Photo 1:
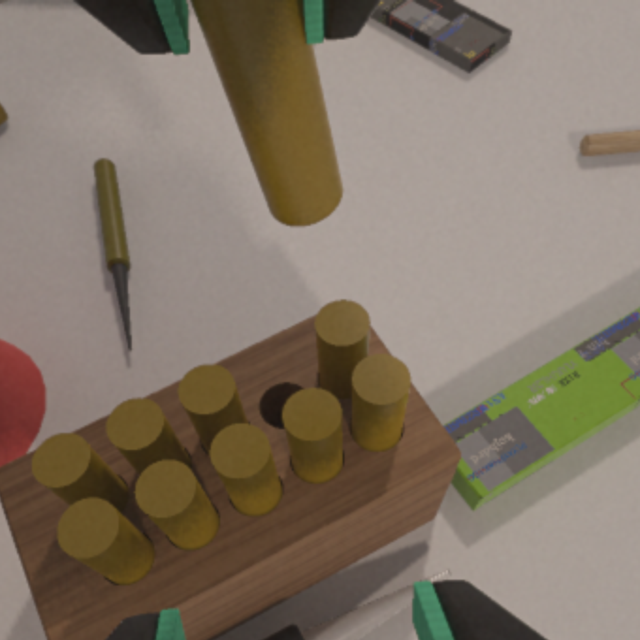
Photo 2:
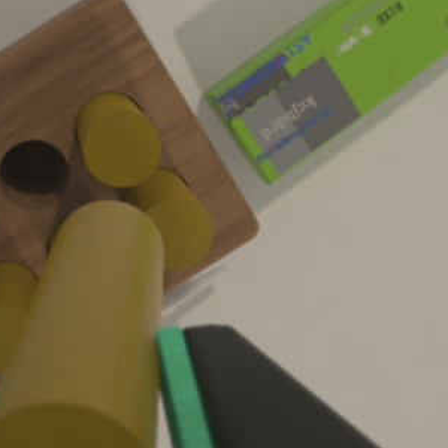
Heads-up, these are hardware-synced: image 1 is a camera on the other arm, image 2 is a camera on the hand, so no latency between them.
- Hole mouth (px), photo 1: (285, 405)
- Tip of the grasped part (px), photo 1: (305, 195)
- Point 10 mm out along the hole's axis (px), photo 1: (281, 384)
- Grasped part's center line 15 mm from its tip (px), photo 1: (279, 109)
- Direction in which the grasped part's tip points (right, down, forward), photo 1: [0.22, 0.35, 0.91]
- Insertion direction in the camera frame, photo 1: [0.07, 0.40, 0.91]
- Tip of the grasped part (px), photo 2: (108, 252)
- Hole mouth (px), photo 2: (33, 175)
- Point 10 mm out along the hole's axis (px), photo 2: (33, 187)
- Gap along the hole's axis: 60 mm
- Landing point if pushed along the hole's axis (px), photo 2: (80, 152)
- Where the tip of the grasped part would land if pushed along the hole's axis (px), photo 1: (320, 392)
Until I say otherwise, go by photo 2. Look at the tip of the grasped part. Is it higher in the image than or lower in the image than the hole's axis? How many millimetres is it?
Higher, 4 mm
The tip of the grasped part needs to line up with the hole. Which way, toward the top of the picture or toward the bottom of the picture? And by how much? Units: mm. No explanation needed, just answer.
Down, 4 mm
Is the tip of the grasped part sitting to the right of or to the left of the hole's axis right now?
Right
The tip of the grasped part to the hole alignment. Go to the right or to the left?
Left
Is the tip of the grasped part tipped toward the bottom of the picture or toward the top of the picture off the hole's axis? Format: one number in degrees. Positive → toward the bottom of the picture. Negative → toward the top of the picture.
-3
